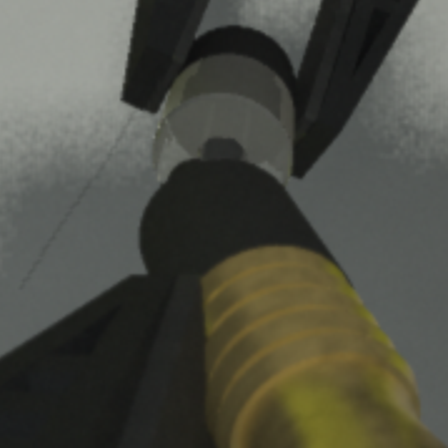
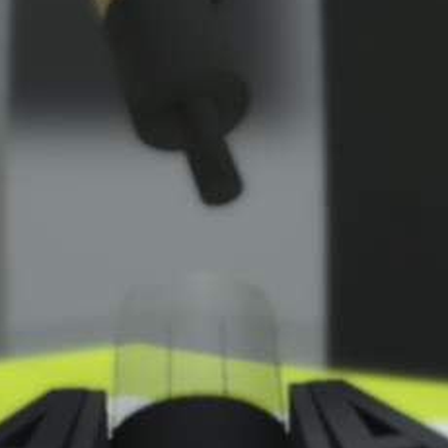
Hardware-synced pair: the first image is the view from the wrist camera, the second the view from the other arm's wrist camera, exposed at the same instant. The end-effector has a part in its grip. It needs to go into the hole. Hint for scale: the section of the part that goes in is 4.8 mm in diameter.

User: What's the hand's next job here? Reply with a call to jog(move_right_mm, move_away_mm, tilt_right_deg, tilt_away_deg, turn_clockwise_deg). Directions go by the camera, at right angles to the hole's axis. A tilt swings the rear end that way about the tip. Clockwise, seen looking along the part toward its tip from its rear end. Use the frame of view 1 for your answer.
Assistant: jog(2.5, 3.7, -16, 6, 0)
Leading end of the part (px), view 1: [192, 181]
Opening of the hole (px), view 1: [221, 159]
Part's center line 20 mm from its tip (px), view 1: [242, 278]
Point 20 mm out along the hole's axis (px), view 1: [205, 251]
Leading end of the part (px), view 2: [222, 193]
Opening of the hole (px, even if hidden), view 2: [195, 321]
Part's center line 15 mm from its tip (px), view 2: [184, 90]
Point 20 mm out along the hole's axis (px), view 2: [190, 176]
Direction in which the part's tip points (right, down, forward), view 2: [0.25, 0.67, -0.70]
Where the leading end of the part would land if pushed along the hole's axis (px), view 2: [230, 300]
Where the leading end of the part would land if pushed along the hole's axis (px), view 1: [205, 123]
